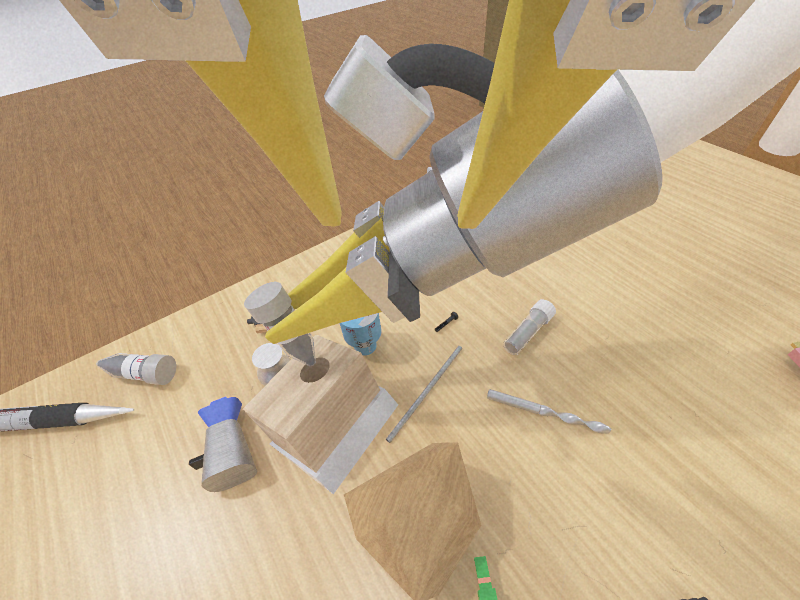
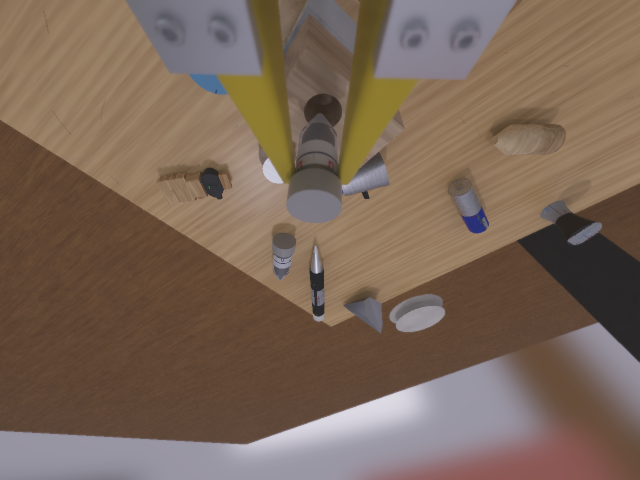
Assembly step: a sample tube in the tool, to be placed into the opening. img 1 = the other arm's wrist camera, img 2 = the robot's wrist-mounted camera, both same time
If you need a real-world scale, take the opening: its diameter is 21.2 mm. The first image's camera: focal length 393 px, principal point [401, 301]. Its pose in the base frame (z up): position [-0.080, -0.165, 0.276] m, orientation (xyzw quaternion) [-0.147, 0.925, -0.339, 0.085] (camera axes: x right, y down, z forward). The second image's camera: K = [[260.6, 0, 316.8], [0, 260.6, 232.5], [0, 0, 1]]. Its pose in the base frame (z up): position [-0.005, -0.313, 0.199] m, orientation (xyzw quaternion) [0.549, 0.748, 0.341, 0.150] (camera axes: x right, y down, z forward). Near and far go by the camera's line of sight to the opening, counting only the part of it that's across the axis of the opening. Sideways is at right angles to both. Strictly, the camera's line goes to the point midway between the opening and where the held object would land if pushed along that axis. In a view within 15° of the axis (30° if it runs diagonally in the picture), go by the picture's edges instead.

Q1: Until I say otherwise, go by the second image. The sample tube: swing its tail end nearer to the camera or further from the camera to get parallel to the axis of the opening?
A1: Nearer

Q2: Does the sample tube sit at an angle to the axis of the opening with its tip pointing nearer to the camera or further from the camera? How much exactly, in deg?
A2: Nearer, 3.8 degrees
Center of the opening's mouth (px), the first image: [314, 369]
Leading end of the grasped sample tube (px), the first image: [312, 363]
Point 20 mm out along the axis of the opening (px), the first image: [301, 350]
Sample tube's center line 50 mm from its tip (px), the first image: [272, 308]
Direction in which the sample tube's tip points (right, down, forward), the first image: [0.34, 0.74, 0.58]
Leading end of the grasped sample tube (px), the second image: [319, 117]
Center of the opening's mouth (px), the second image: [323, 112]
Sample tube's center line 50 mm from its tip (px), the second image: [315, 188]
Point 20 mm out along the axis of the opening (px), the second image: [323, 134]
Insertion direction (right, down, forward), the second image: [0.01, -0.82, 0.57]
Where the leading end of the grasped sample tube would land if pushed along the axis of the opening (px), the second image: [319, 112]
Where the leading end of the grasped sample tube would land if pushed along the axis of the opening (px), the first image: [315, 367]
